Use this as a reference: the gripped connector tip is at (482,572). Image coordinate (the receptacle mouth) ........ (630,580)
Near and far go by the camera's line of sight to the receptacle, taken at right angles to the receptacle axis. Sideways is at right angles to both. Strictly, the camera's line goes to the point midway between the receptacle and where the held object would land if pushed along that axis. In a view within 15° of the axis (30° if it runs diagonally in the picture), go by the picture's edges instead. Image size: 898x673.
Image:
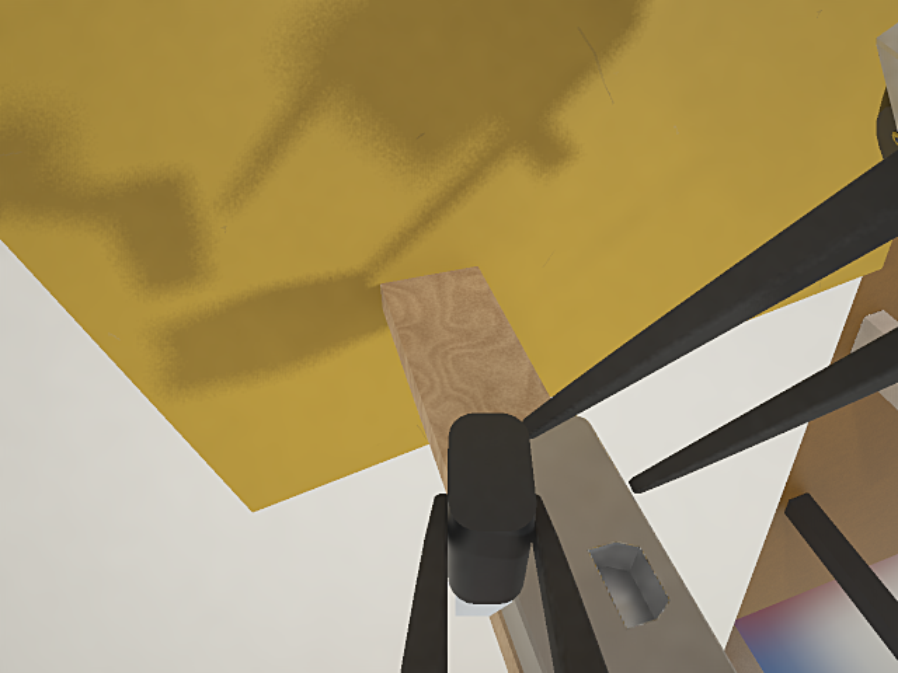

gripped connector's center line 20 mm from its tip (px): (485,532)
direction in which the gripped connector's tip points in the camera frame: [0.00, 0.71, 0.70]
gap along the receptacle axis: 12.0 mm
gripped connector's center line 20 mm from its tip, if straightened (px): (485,530)
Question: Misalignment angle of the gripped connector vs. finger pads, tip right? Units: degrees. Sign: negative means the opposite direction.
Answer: 0
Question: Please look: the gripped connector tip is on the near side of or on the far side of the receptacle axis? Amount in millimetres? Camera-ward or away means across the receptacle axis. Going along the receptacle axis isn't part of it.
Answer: 17.4 mm to the near side
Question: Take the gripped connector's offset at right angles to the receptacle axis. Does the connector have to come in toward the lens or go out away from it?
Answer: out
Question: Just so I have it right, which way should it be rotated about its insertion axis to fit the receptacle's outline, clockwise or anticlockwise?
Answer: Anticlockwise
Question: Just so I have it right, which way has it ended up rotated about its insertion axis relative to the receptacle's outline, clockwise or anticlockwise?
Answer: Clockwise
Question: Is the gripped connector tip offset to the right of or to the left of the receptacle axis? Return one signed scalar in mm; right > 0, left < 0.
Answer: -36.4
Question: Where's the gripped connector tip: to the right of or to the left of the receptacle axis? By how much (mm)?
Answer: 36.4 mm left
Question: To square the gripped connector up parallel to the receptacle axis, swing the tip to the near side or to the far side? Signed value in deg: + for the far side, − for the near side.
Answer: -1
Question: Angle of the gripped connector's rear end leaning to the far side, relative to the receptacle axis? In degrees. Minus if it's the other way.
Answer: -1
